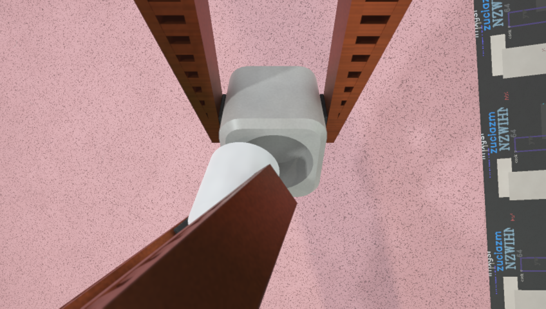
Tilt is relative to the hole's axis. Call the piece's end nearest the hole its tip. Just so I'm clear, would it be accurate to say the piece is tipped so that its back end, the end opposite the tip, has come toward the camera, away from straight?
Yes
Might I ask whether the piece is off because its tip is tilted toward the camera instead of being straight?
No
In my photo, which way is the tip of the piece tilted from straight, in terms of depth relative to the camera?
Away from the camera
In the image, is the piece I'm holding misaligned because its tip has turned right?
Yes
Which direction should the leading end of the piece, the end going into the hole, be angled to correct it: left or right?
left
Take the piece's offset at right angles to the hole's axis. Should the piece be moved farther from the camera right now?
Yes
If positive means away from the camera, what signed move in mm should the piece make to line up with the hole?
+2 mm
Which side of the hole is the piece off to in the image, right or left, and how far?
Left, 10 mm
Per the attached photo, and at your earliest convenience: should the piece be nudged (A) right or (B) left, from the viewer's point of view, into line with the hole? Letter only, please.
A
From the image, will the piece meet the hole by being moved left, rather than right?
No
